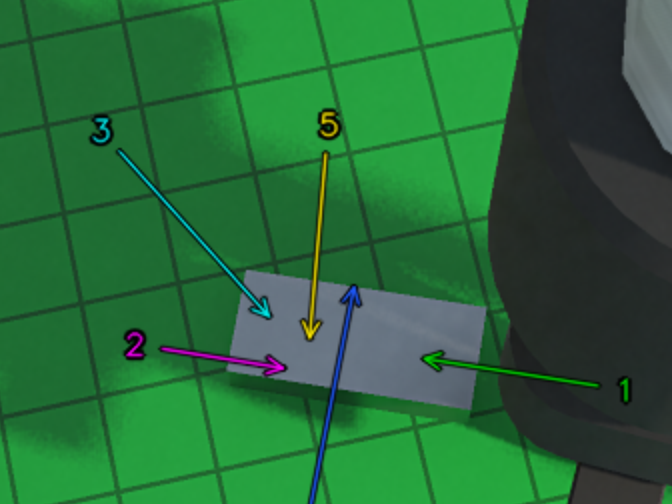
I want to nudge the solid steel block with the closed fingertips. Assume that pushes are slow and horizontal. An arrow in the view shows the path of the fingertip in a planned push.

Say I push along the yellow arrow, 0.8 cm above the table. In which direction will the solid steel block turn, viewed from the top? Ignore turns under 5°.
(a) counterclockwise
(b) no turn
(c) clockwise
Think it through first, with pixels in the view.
The push goes from (325, 153) to (309, 337).
In the view, it goes mostly down.
The center of mass is at (357, 347).
The push's line passes left of the center of mass.
Pushing down, left of the center of mass, turns it counterclockwise.
Answer: a
